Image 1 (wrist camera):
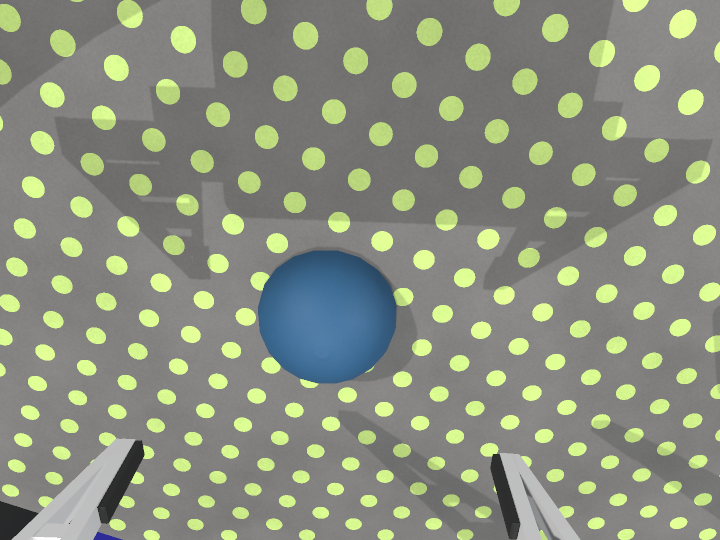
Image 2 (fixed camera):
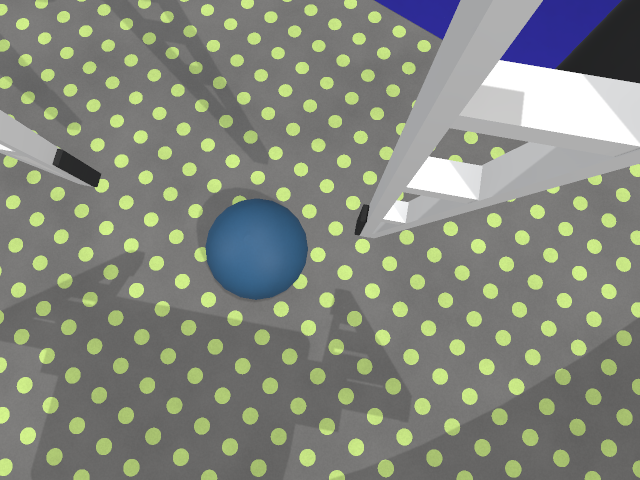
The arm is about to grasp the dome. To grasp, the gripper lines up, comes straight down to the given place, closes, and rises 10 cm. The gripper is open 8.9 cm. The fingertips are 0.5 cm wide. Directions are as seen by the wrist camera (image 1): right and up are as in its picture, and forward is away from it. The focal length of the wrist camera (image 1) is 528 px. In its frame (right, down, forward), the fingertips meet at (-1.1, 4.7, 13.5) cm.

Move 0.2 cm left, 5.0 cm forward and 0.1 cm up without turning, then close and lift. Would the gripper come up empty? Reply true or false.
true

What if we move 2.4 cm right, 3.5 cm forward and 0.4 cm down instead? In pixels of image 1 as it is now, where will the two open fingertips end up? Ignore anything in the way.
(263, 424) and (539, 434)

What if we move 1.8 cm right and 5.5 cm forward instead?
(256, 395) and (502, 405)
